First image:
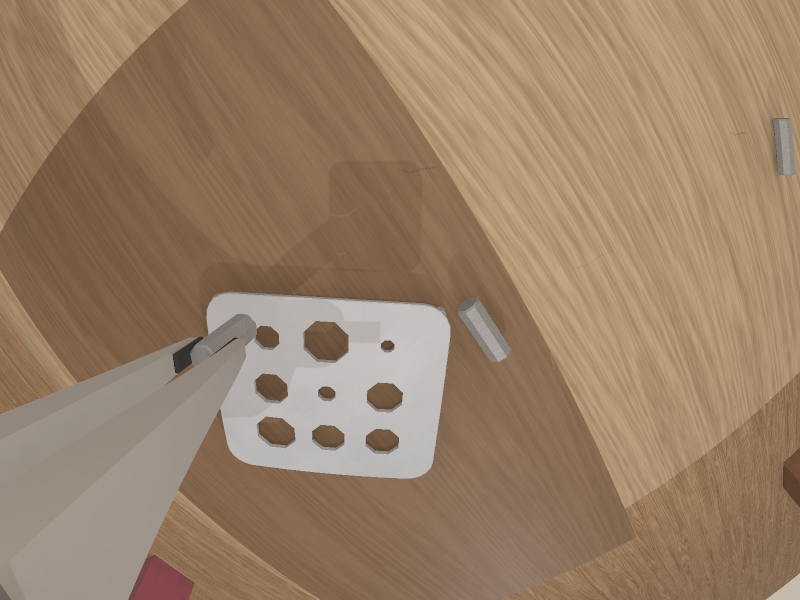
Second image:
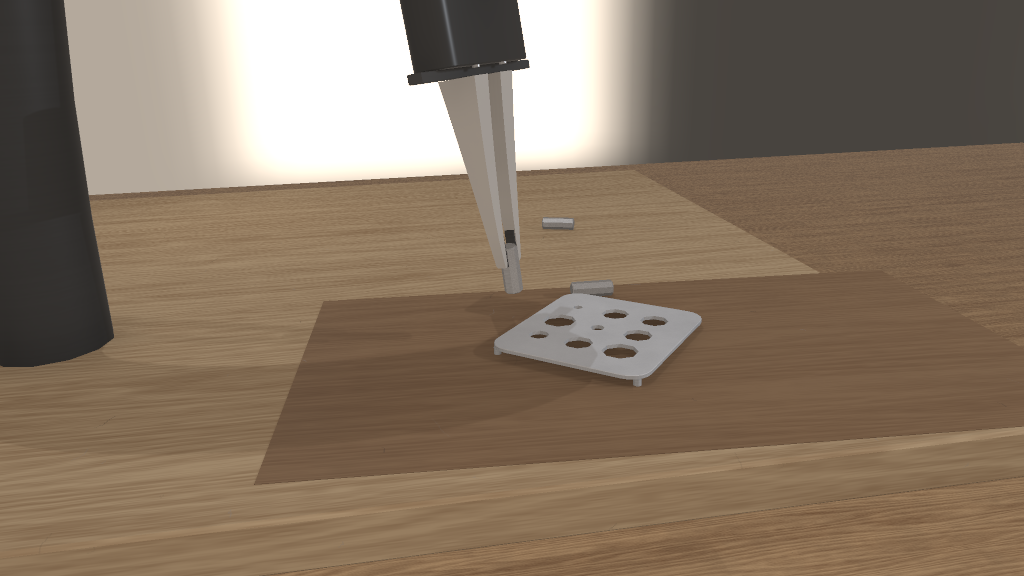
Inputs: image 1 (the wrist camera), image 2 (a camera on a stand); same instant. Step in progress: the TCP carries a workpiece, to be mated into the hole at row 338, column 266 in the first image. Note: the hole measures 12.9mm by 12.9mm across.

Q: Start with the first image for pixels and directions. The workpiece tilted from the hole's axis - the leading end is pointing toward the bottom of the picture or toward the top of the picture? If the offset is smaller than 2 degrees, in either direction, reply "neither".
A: down

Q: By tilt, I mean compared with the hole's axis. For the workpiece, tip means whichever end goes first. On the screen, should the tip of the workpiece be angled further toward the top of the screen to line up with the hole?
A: Yes

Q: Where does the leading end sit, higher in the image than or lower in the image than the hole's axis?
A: higher

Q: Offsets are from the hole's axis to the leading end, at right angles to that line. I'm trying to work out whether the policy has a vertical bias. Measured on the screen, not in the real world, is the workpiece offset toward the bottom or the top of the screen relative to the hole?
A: Top
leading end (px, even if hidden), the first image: (244, 326)
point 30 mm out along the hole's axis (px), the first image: (247, 368)
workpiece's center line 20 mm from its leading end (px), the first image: (220, 346)
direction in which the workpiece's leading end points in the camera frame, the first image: [0.13, -0.31, 0.94]
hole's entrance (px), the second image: (538, 334)
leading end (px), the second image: (514, 290)
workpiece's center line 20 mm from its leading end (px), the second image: (510, 263)
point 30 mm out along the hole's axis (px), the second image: (538, 292)
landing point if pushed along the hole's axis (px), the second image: (515, 329)
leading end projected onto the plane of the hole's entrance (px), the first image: (264, 301)

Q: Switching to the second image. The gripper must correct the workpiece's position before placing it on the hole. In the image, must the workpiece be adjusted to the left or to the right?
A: To the right

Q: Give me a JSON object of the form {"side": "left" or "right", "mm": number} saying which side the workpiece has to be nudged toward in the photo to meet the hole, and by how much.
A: {"side": "right", "mm": 16.2}
